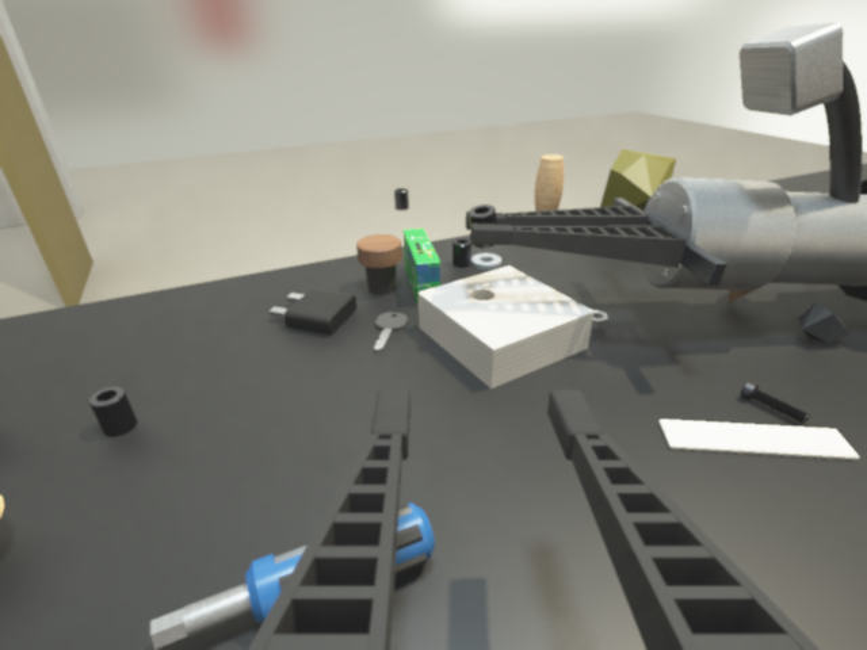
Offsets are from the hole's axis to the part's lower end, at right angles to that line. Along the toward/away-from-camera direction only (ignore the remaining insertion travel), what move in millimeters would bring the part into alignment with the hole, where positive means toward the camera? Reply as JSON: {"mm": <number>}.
{"mm": 3}
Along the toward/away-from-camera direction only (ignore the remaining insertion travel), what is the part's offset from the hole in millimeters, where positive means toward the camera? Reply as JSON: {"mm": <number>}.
{"mm": -3}
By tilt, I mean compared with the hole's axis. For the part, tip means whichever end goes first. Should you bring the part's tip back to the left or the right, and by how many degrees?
The left, 8°
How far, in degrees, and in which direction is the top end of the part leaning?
8° to the left
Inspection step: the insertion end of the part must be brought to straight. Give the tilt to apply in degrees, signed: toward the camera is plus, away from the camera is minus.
8°
